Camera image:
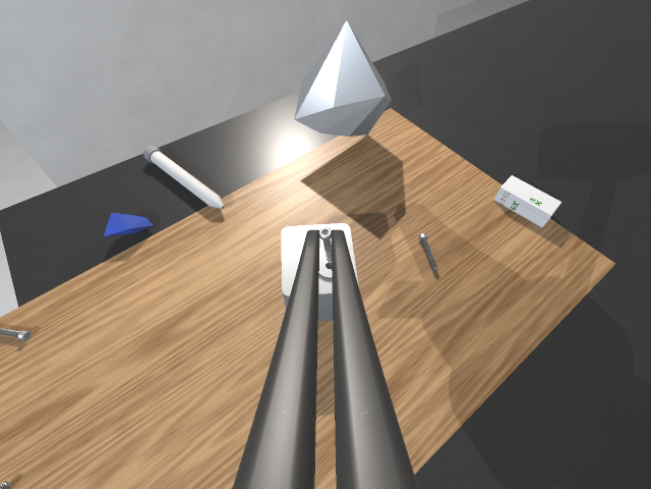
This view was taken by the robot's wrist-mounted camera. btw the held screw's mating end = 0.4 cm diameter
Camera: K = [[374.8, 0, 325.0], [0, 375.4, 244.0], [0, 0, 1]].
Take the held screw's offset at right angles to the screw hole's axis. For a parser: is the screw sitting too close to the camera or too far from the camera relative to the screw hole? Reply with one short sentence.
It is too close to the camera.
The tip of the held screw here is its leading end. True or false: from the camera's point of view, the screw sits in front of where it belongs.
True
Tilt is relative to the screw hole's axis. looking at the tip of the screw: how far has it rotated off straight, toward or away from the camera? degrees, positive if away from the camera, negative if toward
+6°
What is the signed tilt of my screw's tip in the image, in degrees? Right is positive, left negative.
5°
